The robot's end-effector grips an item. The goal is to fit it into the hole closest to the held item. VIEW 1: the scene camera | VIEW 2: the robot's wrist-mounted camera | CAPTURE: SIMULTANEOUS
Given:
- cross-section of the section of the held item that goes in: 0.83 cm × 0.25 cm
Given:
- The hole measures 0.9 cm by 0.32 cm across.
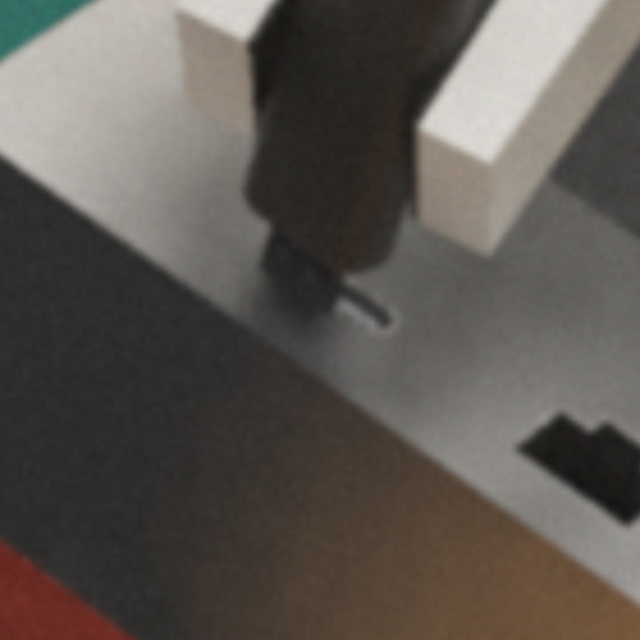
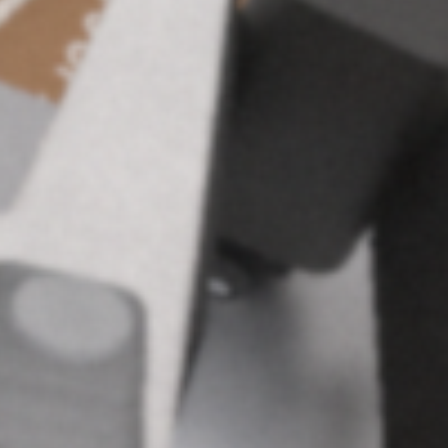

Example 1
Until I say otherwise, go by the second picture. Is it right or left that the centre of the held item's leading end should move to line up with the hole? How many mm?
left, 3.5 mm

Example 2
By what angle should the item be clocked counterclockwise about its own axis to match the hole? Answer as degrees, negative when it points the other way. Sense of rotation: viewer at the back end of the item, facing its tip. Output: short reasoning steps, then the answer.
Across its tip, its midline runs from (200, 226) to (293, 272)
Matched to the hole, that would run from (199, 229) to (294, 269)
So it's rolled about 4° clockwise
Answer: 4

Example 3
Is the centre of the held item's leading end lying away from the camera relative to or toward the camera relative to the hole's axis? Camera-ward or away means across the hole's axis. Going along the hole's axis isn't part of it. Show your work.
The second picture: tip at (246, 249), hole at (189, 270)
The first picture: tip at (296, 287), hole at (349, 299)
Let g be the gap along the axis, d the offset away from the second picture's camera, and s the offset to the right in the second picture
s ≈ 3.5 mm
In the second picture it looks 3.2 mm out along the axis: 0.49 g + 0.87 d - 0.03 s = 3.2
In the first picture it looks -0.3 mm out along the axis: 0.75 g - 0.6 d + 0.29 s = -0.3
Solving: g = 0.9 mm, d = 3.3 mm
Answer: away

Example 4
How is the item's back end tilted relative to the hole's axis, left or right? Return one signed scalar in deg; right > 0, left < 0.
2

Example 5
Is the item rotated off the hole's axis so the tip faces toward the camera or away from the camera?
away

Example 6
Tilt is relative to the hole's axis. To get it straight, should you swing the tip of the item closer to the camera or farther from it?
closer

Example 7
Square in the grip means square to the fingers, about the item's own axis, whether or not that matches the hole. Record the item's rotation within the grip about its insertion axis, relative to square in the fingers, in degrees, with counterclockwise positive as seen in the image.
-13°

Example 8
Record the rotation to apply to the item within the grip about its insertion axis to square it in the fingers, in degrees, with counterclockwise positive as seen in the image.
+13°
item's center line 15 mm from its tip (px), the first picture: (337, 151)
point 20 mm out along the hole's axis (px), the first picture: (403, 126)
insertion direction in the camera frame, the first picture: [-0.17, 0.66, 0.73]
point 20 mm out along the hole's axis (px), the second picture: (241, 135)
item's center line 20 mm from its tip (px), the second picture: (309, 128)
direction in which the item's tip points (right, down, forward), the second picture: [-0.25, 0.52, 0.82]
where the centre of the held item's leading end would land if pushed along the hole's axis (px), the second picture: (244, 254)
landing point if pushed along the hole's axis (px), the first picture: (295, 294)

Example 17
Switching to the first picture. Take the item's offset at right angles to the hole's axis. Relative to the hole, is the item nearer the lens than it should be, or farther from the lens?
Nearer

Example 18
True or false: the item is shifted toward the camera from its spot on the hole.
True
